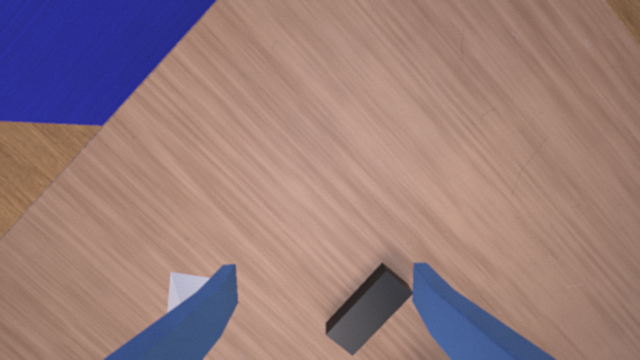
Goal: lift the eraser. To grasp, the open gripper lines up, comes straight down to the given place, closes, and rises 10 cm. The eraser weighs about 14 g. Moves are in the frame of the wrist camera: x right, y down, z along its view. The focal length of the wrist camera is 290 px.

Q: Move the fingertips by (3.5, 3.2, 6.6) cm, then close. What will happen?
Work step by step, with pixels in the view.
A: Open fingertips: (320, 297) and (434, 296)
Their height above the table: 0.8 cm
Way in: clear.
The fingers overlap it by 0.5 cm from their tips.
Width at the pads: 4.1 cm
Once gripped, the pads press on it head-on.
Weight: about 14 g
Center of mass: (367, 308), 1.2 cm horizontally from the middle of where it's gripped
The pads can hold that.
Answer: It's held firmly, and lifts cleanly.
